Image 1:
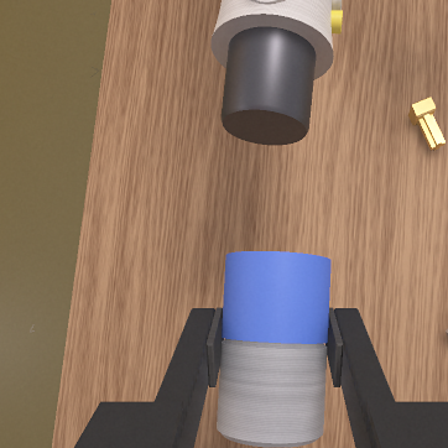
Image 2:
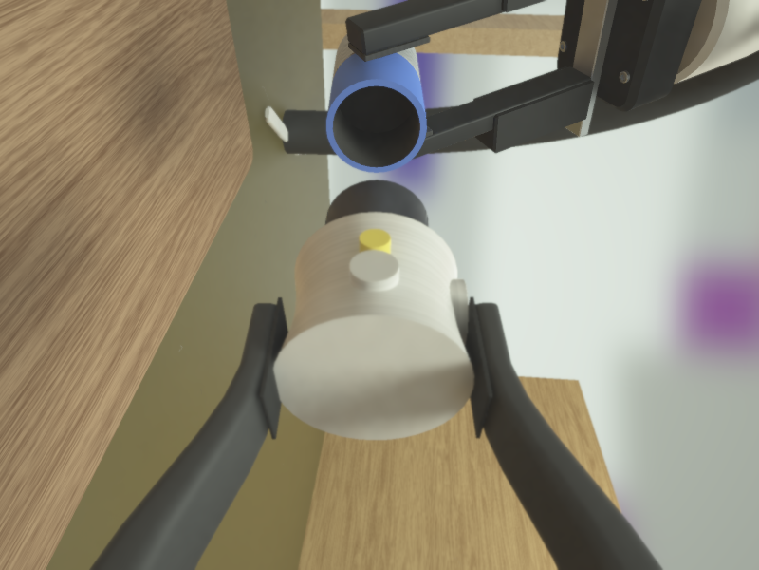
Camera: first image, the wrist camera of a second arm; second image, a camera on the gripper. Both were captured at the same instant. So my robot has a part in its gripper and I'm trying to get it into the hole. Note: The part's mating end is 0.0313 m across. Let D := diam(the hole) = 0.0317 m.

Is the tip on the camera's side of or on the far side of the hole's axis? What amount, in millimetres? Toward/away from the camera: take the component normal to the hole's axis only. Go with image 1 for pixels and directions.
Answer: 0.8 mm to the far side

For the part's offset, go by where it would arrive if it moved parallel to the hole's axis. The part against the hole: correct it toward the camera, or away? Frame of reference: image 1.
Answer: toward the camera

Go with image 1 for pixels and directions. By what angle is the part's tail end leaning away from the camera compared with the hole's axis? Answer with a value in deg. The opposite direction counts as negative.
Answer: 0.6

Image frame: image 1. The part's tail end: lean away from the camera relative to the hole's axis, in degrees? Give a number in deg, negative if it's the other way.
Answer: 0.6

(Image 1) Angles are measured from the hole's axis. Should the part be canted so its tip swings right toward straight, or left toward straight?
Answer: Right

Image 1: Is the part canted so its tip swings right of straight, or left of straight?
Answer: Left
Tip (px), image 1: x=264, y=129
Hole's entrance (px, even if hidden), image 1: x=278, y=258
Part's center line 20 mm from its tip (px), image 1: x=270, y=73
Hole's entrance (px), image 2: x=376, y=129
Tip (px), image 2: x=377, y=222
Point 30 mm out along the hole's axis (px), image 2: x=376, y=174
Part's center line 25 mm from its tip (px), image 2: x=375, y=275
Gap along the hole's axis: 45.5 mm
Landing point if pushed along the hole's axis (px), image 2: x=376, y=147
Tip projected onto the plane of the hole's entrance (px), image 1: x=258, y=257

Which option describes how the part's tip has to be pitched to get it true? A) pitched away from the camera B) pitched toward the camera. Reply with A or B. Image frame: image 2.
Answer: B

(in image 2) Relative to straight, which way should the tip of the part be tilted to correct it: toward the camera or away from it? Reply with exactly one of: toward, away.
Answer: toward

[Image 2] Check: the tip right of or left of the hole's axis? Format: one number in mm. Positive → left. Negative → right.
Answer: -0.1
